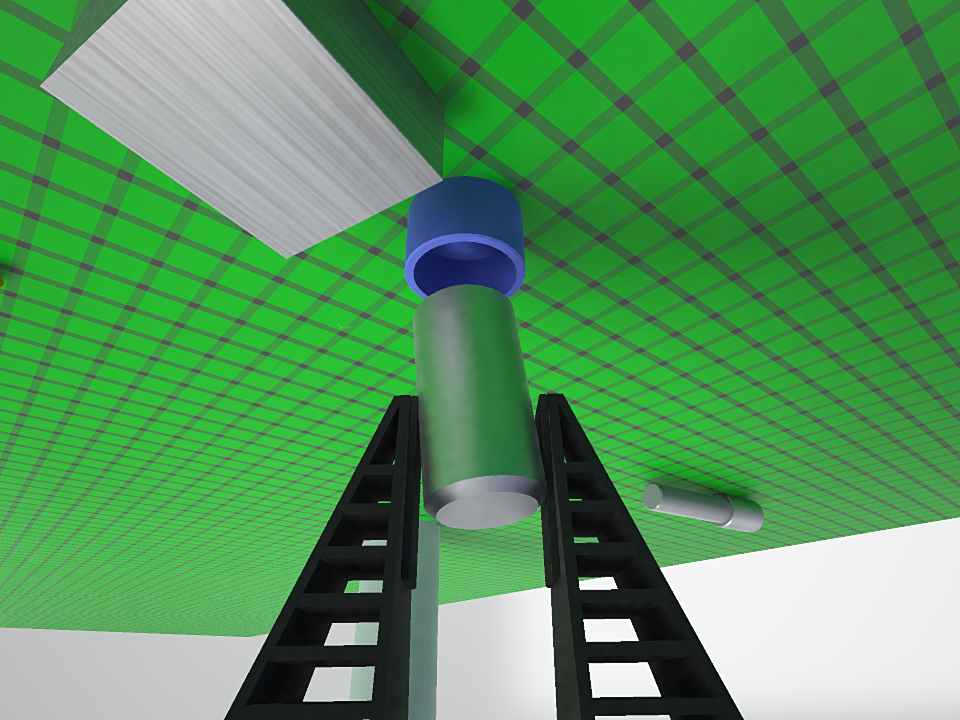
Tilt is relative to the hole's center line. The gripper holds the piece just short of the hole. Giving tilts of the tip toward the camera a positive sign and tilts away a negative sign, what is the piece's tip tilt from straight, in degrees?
-5°
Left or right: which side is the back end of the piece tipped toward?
Right
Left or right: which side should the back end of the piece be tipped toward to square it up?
Left
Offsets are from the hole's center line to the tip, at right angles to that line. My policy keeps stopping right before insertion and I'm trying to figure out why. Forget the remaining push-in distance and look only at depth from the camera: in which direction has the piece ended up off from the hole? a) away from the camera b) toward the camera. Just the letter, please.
a
